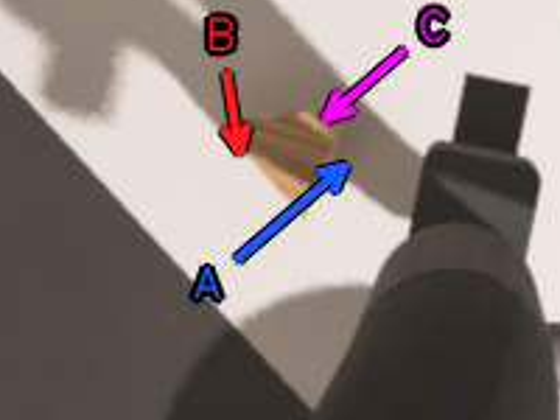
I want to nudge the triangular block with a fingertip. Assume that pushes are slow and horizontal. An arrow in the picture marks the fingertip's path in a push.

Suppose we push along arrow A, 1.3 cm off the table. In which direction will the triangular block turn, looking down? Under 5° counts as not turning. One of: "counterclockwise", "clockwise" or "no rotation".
counterclockwise
